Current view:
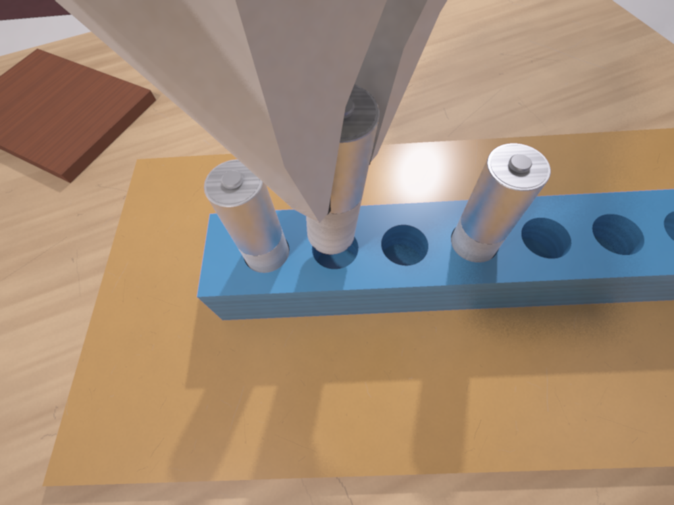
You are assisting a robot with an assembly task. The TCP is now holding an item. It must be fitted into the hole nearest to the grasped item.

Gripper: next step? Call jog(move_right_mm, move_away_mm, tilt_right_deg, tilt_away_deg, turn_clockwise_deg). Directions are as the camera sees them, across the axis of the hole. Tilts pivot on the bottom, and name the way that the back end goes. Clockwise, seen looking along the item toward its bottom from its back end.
jog(0.8, -0.6, -5, 5, 0)
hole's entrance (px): (335, 248)
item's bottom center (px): (330, 232)
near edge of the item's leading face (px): (333, 254)
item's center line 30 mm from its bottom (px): (335, 175)
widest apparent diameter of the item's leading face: 47 px
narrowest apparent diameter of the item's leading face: 42 px
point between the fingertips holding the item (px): (336, 182)
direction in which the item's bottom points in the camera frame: [-0.05, 0.39, 0.92]
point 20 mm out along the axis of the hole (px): (331, 213)
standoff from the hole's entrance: 8.9 mm
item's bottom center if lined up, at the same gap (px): (333, 234)
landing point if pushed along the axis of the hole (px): (332, 246)
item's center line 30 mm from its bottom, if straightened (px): (322, 167)
